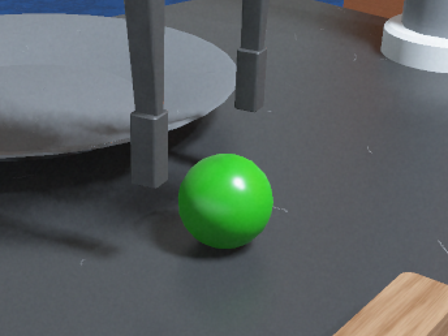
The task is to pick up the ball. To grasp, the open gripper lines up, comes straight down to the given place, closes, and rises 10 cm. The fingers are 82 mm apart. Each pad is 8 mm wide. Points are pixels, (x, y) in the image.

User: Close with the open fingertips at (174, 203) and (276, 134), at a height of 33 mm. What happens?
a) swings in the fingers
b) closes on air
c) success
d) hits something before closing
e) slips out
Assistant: e
